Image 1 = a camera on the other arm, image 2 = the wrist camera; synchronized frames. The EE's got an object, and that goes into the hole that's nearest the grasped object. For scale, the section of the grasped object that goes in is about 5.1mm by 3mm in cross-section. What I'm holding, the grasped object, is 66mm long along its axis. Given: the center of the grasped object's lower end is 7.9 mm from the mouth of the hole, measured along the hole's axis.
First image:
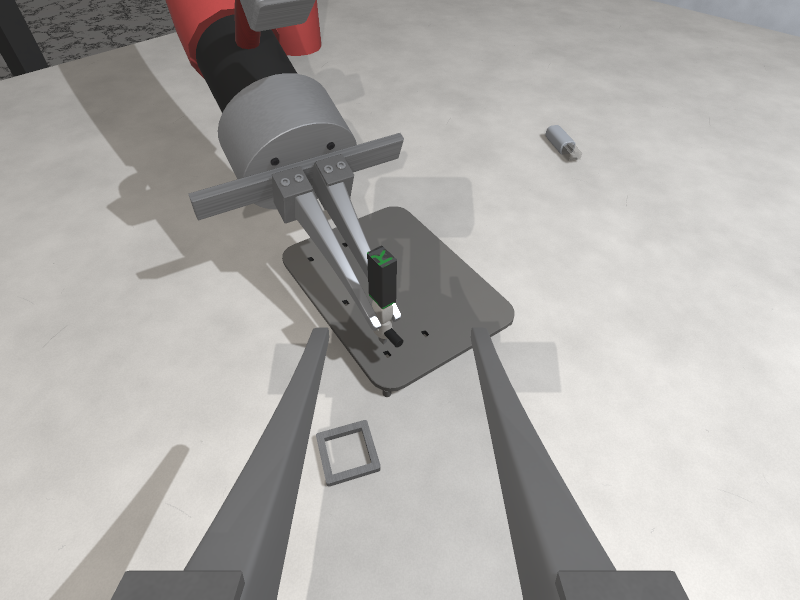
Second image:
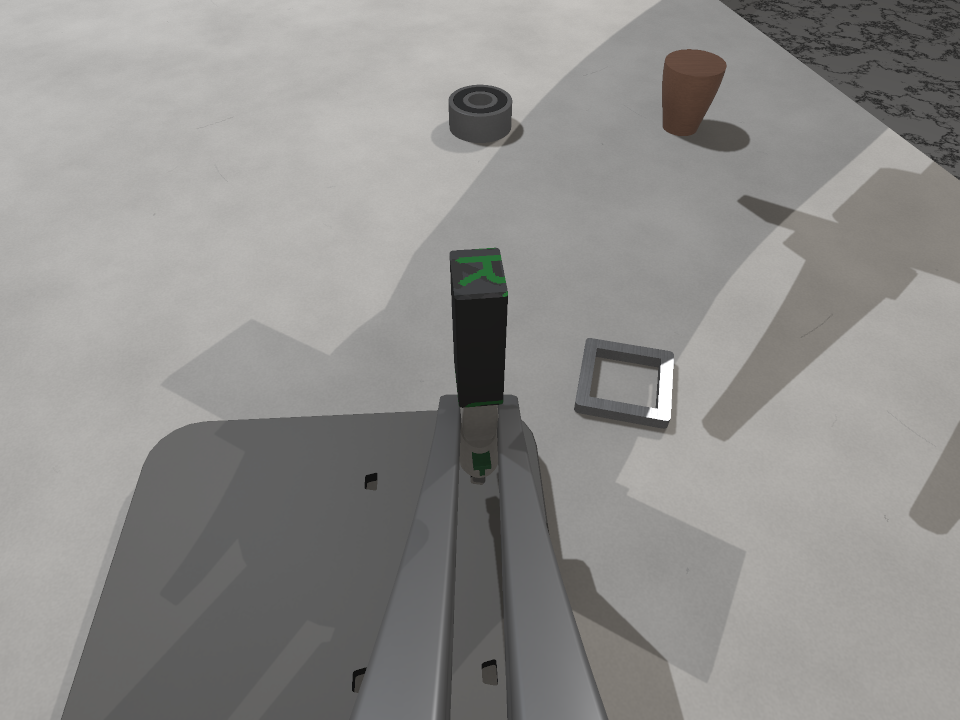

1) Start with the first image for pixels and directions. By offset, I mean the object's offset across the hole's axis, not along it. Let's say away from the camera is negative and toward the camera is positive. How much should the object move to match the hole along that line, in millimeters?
+3.6 mm

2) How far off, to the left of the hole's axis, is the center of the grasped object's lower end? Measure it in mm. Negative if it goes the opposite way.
2.5

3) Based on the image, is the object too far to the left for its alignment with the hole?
Yes

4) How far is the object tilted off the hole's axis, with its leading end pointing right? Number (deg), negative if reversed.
0

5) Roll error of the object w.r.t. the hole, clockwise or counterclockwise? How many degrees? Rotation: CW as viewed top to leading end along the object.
counterclockwise, 3 degrees
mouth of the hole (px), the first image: (387, 354)
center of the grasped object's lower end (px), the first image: (382, 340)
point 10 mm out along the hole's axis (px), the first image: (387, 343)
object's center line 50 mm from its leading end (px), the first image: (382, 280)
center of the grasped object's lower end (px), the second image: (478, 474)
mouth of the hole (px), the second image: (476, 476)
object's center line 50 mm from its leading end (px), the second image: (478, 336)
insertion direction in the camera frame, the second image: [0.00, 0.66, 0.75]
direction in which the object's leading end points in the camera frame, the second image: [0.00, 0.66, 0.75]
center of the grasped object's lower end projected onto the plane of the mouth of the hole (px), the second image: (478, 491)
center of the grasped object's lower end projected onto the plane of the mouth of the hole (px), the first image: (383, 349)
